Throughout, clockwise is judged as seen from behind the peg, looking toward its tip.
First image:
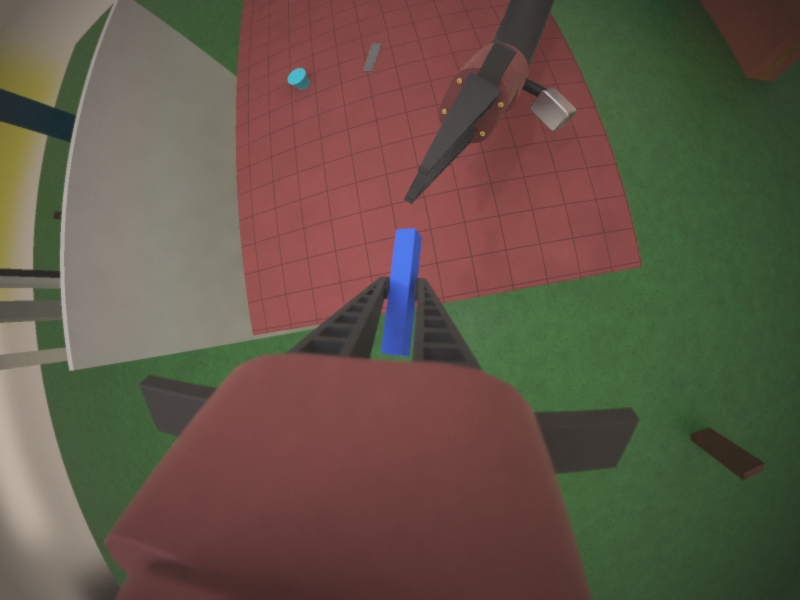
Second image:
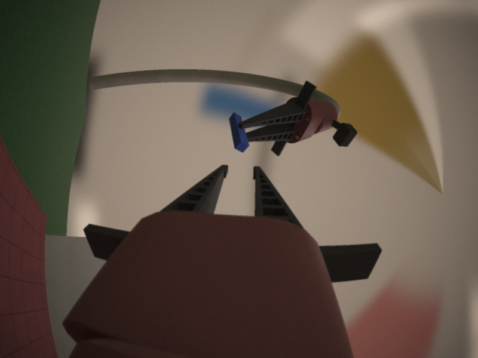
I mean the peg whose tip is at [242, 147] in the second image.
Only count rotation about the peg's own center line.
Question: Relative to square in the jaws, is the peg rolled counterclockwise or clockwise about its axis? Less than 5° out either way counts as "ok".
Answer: Counterclockwise

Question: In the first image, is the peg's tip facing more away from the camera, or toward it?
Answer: Away

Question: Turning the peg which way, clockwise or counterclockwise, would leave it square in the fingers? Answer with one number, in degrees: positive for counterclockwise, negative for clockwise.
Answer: -20
